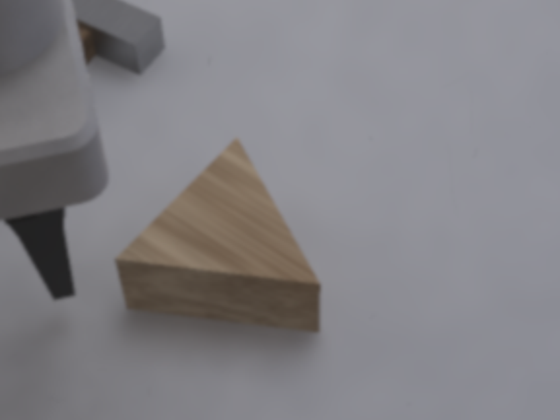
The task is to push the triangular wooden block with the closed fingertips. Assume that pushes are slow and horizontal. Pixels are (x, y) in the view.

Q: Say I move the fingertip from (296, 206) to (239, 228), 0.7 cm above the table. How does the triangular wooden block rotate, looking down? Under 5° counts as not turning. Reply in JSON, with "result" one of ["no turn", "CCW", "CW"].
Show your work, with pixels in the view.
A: In the view, it goes mostly left.
The center of mass is at (226, 250). Projected to the push's height, it's at (228, 266).
The push's line passes above the center of mass.
Pushing left, above the center of mass, turns it counterclockwise.
Answer: {"result": "CCW"}
